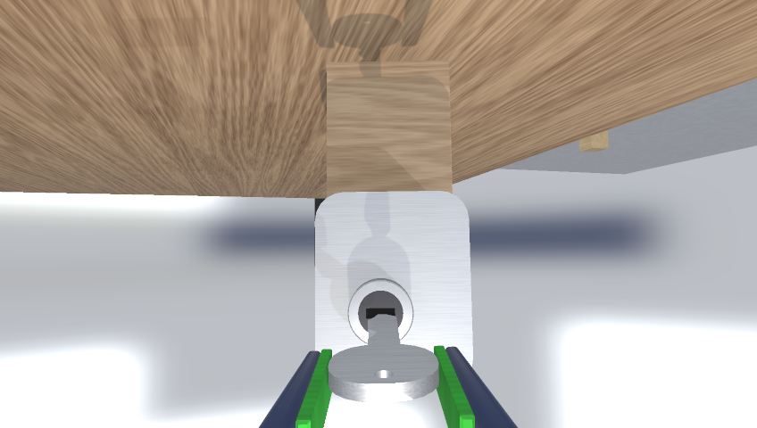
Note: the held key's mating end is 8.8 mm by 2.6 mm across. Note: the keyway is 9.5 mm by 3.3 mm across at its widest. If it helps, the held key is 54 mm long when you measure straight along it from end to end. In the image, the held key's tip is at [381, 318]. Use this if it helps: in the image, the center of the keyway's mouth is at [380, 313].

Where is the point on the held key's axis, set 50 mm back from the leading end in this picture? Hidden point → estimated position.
[384, 384]
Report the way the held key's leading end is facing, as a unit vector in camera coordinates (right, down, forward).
[0.00, -0.04, 1.00]
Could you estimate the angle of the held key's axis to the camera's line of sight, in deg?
15.0 degrees
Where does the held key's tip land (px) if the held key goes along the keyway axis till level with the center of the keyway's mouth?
[382, 315]
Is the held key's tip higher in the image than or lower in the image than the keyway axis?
lower
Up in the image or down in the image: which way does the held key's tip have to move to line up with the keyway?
up
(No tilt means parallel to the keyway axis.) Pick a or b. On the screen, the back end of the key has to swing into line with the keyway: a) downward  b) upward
b
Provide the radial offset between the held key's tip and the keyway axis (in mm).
1 mm
